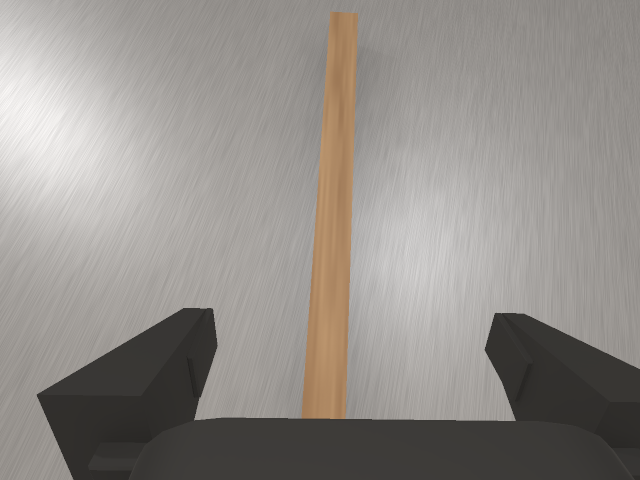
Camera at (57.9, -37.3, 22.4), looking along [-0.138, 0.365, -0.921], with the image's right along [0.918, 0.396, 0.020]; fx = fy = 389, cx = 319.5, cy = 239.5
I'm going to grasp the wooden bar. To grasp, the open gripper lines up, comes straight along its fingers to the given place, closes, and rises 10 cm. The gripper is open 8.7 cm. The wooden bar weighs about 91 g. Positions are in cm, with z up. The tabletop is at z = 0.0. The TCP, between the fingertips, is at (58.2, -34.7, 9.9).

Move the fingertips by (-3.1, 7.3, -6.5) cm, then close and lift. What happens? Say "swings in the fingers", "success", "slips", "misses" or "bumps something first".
misses
